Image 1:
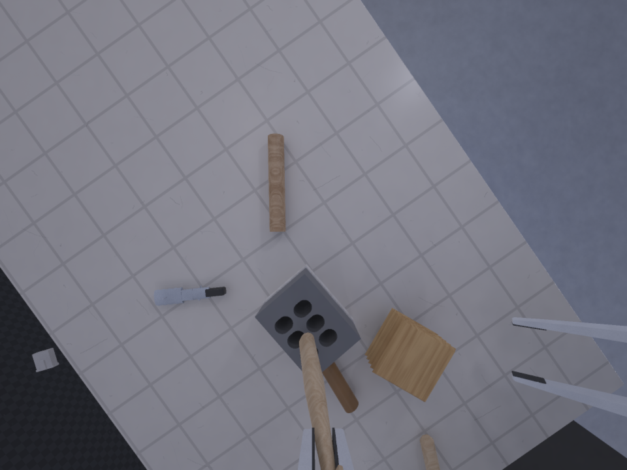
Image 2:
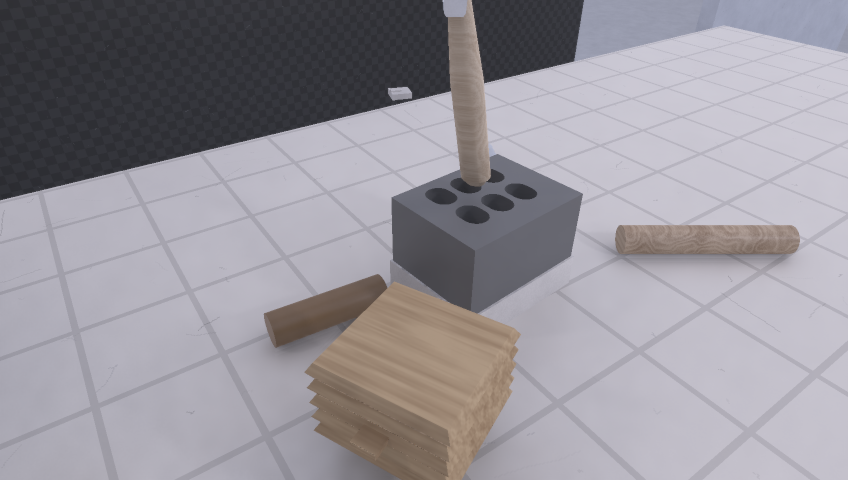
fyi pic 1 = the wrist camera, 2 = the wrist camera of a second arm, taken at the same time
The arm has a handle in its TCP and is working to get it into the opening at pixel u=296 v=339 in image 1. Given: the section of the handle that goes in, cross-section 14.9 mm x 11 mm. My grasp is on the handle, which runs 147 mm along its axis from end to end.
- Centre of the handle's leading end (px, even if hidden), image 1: x=306, y=337
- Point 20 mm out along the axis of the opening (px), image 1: x=294, y=350
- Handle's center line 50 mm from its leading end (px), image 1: x=313, y=380
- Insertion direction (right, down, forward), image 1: [-0.01, -0.01, 1.00]
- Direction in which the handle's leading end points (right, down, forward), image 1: [-0.13, -0.16, 0.98]
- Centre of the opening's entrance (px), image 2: x=465, y=185
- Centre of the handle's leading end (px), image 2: x=476, y=182
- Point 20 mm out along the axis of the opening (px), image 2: x=467, y=150
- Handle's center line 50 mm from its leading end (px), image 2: x=467, y=90
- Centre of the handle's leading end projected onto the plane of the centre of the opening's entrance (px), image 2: x=475, y=193
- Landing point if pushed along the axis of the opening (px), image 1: x=306, y=334

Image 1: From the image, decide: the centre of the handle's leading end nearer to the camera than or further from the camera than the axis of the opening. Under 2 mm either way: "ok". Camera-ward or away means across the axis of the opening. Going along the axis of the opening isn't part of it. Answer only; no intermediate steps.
Nearer

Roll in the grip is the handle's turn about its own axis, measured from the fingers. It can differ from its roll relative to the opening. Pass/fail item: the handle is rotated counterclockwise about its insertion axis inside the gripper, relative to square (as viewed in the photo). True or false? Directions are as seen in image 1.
False

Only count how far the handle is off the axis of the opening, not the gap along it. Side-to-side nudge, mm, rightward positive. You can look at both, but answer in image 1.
-8 mm

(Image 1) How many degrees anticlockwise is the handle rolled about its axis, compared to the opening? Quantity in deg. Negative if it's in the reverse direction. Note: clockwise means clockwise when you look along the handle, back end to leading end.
24

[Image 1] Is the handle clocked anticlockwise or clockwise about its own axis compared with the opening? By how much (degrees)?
Anticlockwise, 24°

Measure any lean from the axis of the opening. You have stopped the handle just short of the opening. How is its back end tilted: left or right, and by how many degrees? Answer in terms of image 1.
Right, 8°

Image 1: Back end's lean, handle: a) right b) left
a

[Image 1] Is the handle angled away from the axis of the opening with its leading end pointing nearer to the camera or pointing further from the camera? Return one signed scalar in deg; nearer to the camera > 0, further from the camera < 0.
8

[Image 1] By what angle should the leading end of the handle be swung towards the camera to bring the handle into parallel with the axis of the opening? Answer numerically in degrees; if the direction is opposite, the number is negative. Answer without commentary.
-8
